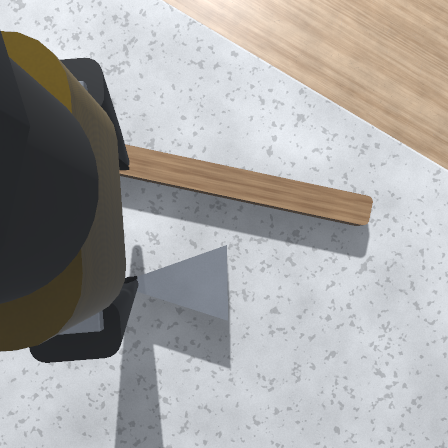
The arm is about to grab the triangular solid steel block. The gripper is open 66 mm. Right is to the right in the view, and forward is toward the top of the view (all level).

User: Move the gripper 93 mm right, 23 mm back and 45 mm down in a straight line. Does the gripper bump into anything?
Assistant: Yes
